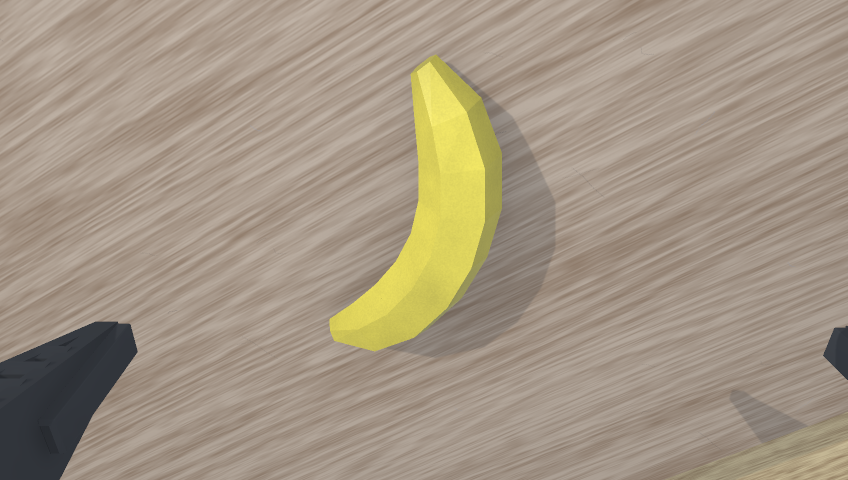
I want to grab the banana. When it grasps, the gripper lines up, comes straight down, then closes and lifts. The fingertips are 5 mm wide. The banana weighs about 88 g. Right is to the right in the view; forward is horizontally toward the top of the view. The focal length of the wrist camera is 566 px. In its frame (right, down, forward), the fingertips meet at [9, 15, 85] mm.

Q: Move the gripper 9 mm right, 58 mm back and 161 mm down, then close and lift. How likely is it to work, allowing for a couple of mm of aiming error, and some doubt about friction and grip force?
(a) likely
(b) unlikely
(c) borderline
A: a
